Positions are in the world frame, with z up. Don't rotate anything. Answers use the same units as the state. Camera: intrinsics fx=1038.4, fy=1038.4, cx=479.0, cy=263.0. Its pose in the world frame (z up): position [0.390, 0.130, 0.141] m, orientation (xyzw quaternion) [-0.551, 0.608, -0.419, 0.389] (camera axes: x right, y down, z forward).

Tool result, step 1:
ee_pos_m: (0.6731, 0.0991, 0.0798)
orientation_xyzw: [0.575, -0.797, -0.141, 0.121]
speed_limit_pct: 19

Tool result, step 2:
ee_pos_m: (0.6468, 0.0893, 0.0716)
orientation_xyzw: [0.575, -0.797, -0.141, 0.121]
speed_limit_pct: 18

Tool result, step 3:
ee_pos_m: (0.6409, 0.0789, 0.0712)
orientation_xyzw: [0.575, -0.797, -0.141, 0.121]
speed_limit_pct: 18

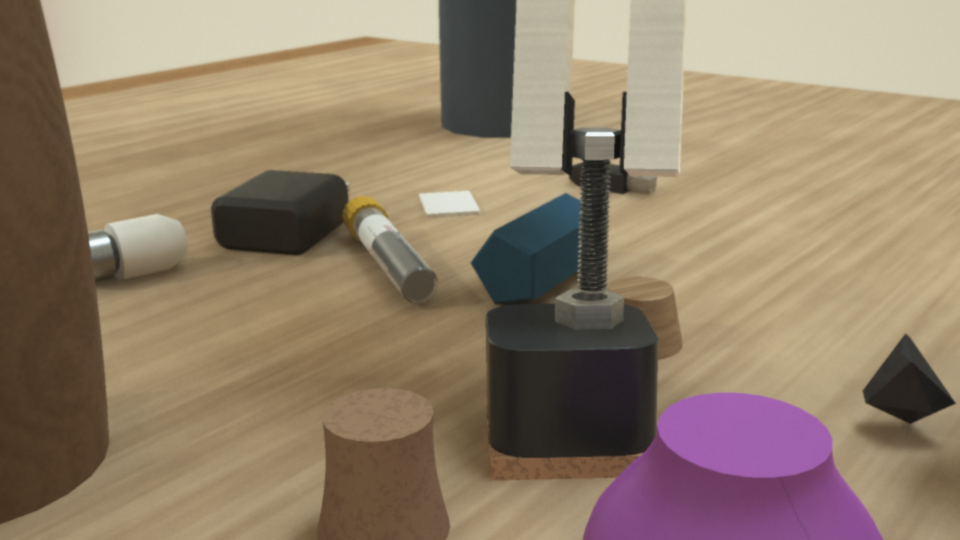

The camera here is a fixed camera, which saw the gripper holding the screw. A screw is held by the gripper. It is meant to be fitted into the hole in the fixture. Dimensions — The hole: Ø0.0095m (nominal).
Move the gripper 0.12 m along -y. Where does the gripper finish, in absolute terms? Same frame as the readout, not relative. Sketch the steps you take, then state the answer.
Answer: Now at (0.6409, 0.0789, 0.0712)
Move by (0.0000, -0.1200, 0.0000)
x: 0.6409 + 0.0000 = 0.6409
y: 0.0789 - 0.1200 = -0.0411
z: 0.0712 + 0.0000 = 0.0712
=> (0.6409, -0.0411, 0.0712)
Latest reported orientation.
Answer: [0.575, -0.797, -0.141, 0.121]
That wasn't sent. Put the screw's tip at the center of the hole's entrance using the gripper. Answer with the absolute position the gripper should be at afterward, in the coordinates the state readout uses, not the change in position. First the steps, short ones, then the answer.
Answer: Now at (0.6409, 0.0789, 0.0712)
Move by (0.0026, 0.0001, -0.0027)
x: 0.6409 + 0.0026 = 0.6435
y: 0.0789 + 0.0001 = 0.0790
z: 0.0712 - 0.0027 = 0.0685
=> (0.6435, 0.0790, 0.0685)
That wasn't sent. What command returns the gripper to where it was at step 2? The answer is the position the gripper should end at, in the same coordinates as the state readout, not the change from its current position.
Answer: (0.6468, 0.0893, 0.0716)
